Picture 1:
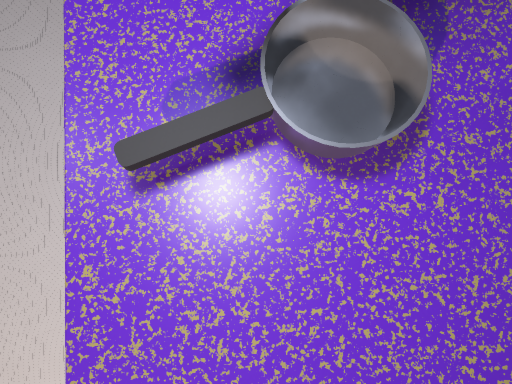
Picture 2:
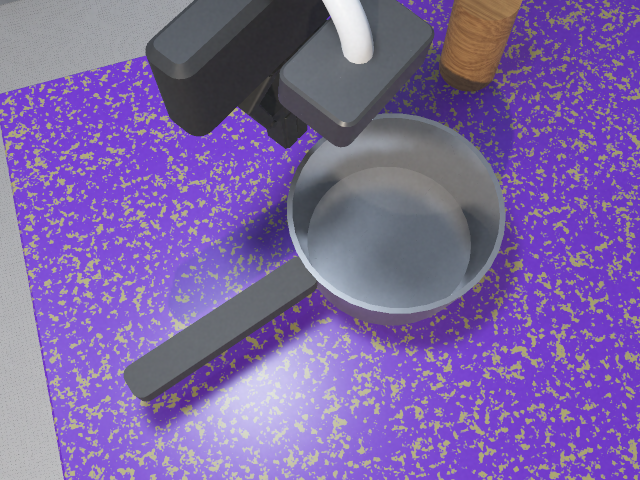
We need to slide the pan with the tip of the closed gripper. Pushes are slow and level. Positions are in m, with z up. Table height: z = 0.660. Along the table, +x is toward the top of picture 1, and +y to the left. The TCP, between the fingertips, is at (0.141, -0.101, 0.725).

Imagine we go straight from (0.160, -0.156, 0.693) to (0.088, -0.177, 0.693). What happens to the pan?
It slides, and turns clockwise by about 25° (seen from above).
